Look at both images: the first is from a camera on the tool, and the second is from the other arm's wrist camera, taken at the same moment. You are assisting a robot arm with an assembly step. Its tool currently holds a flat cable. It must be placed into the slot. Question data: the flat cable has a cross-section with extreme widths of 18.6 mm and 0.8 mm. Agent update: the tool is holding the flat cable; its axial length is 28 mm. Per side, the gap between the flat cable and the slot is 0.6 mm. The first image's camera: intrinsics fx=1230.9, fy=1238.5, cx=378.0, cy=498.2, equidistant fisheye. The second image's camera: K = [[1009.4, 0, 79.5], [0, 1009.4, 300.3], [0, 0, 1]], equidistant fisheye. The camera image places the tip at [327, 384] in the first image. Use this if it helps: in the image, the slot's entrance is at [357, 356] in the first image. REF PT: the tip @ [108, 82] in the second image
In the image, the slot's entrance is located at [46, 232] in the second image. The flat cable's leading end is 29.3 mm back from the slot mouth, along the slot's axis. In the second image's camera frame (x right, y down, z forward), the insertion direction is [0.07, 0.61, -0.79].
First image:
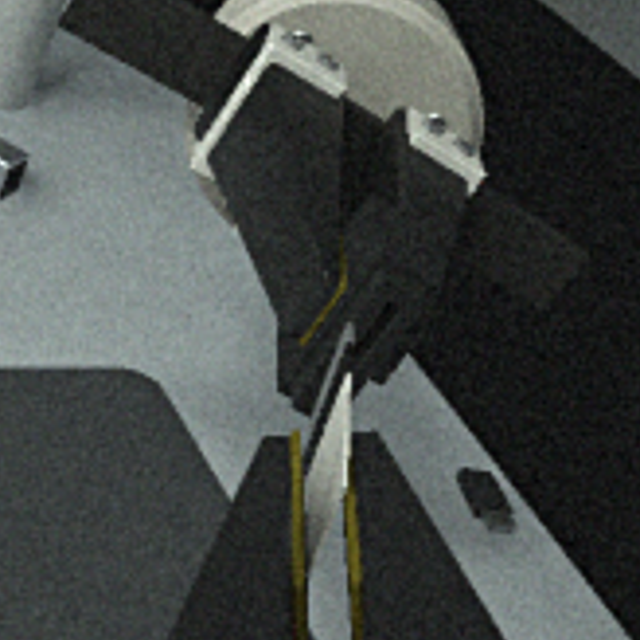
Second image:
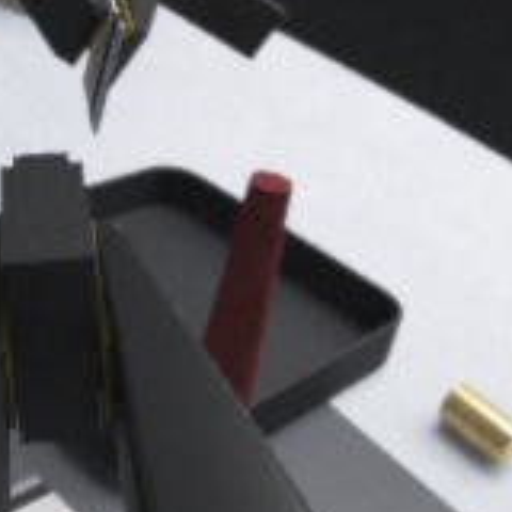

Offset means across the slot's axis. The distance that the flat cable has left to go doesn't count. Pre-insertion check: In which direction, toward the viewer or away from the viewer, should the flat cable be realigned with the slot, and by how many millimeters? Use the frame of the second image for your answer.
Away from the viewer, 7.2 mm
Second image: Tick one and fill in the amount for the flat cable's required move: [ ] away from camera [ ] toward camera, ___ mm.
Away from camera, 7.2 mm
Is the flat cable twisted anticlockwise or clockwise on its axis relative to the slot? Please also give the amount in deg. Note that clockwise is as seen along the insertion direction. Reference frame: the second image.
anticlockwise, 16.3°
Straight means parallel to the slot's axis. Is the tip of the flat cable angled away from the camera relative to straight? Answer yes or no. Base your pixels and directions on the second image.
no
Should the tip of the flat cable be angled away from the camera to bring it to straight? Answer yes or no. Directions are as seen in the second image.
yes
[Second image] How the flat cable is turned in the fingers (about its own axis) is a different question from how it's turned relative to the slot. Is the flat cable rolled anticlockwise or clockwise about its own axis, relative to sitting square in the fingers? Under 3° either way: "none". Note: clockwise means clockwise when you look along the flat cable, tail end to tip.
clockwise
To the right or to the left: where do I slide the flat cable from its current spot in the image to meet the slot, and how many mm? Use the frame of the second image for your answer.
To the left, 12.2 mm
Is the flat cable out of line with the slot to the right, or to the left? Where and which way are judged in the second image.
right
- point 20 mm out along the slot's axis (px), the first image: [365, 432]
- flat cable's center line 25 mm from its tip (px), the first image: [319, 528]
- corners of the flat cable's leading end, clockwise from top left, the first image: [347, 321], [353, 323], [308, 442], [302, 440]
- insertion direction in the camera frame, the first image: [-0.06, -0.60, 0.80]
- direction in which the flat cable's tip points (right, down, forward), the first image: [0.00, -0.67, 0.74]
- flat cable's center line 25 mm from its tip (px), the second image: [96, 38]
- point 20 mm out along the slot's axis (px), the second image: [41, 160]
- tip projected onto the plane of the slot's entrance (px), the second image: [128, 175]
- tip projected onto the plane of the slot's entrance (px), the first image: [321, 275]
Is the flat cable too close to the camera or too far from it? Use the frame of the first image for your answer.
Too close
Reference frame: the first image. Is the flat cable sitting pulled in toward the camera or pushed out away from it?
Pulled in toward the camera, 13.5 mm.
